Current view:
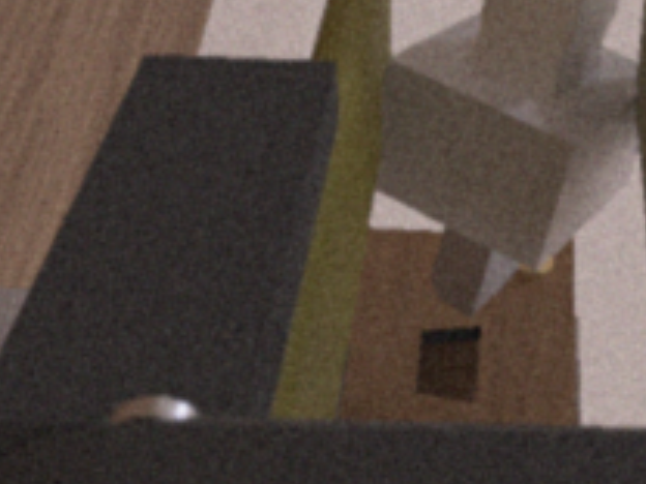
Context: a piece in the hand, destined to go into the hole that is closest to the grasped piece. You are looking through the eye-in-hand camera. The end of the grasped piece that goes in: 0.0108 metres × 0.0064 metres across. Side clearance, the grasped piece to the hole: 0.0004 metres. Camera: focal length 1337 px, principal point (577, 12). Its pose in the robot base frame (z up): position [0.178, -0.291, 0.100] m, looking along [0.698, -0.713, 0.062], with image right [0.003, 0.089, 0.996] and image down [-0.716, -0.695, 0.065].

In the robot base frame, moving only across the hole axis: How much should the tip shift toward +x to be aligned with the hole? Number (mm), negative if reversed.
0
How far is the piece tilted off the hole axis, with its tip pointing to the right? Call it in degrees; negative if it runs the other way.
-11
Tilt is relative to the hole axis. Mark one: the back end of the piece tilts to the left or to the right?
right
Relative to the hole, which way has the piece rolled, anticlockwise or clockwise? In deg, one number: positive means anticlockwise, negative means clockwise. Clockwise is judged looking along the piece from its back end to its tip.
-28
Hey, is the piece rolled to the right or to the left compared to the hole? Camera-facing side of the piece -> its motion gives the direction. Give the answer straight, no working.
left
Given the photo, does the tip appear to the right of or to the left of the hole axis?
right
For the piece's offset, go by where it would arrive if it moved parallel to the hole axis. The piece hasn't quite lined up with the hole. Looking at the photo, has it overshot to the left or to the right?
It has overshot to the right.
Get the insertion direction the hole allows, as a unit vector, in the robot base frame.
[-0.18, -0.98, 0.00]
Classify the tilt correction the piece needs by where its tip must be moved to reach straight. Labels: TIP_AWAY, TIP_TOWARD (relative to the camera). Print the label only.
TIP_AWAY
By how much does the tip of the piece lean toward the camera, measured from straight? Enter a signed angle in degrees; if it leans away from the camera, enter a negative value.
12°
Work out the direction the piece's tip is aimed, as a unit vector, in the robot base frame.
[-0.39, -0.90, -0.19]
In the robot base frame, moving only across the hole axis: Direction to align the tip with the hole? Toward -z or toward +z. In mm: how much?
-z, 2 mm
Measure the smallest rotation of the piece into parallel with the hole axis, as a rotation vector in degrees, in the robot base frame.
[-11, 2, 13]
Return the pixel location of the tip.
(467, 294)
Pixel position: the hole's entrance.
(448, 362)
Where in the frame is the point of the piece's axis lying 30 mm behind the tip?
(534, 65)
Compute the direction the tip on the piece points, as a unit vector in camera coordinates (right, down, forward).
[-0.27, 0.89, 0.36]
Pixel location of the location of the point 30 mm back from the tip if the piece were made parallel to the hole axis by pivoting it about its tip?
(479, 90)
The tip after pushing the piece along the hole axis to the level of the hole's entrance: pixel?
(463, 363)
